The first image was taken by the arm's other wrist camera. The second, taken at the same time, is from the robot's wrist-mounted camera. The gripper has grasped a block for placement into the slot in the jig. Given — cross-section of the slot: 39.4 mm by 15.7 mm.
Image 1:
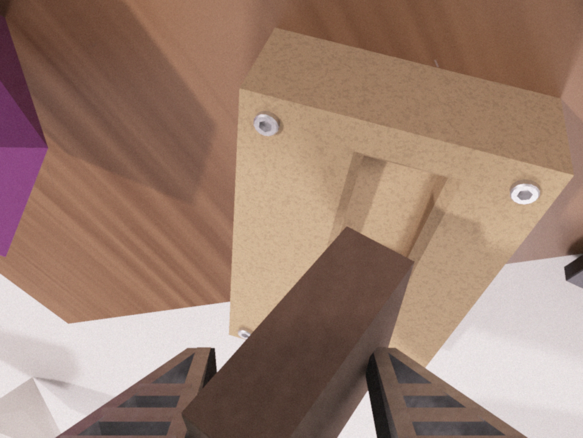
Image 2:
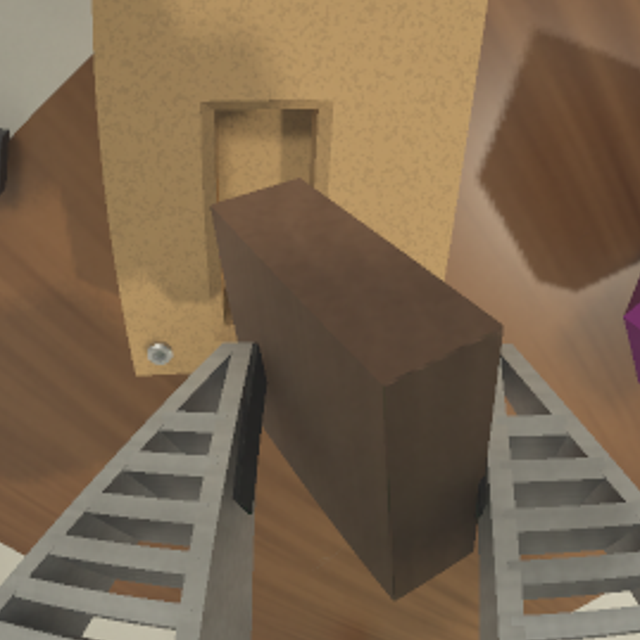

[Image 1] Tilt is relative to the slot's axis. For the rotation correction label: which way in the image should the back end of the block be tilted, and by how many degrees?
Right, 21°
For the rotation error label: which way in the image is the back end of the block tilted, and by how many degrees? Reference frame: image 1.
Left, 21°
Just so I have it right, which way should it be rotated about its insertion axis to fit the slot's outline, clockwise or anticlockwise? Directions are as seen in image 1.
Clockwise
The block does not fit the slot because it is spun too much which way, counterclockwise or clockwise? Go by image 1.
counterclockwise
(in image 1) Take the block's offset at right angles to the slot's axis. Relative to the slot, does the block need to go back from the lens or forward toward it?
Back from the lens, 2.6 mm.
